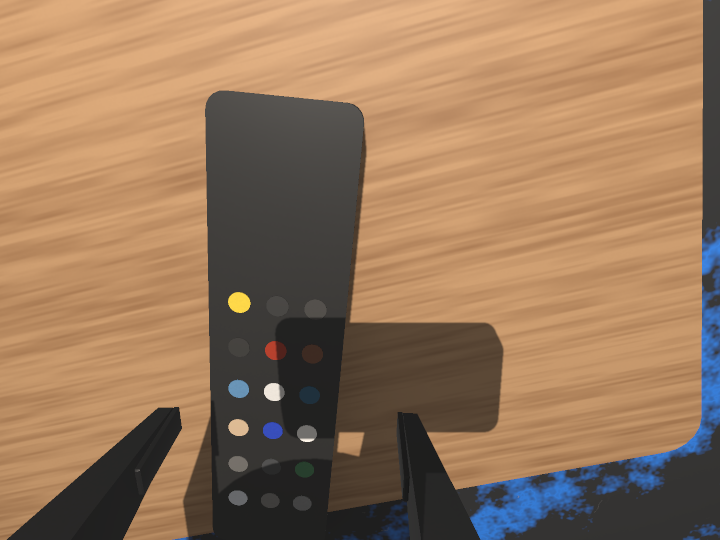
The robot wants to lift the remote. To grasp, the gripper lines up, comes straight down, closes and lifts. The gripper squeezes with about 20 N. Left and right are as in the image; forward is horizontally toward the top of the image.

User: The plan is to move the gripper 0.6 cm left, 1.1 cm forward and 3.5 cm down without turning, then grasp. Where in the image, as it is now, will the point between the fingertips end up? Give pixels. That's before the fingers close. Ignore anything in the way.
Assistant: (284, 325)

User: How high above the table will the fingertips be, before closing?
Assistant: 0.9 cm

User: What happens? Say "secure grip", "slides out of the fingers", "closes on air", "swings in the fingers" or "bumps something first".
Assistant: secure grip
